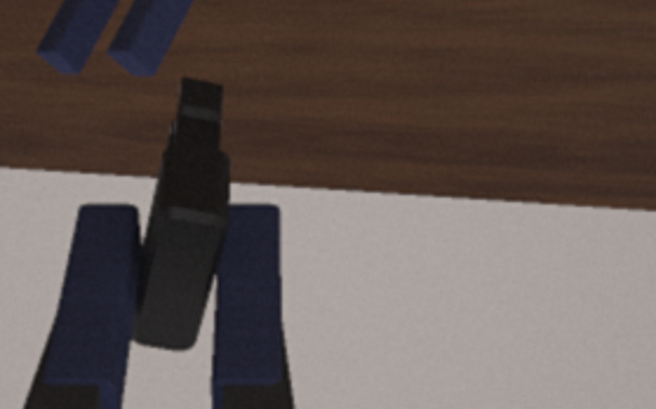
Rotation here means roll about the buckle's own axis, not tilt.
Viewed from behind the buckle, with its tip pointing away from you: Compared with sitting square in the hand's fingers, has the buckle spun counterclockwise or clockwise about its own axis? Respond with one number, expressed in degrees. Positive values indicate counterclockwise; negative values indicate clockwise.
-14

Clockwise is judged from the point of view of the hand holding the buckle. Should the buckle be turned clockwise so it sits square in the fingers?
no

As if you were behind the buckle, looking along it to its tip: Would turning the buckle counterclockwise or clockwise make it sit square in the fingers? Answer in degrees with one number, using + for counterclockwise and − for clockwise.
14
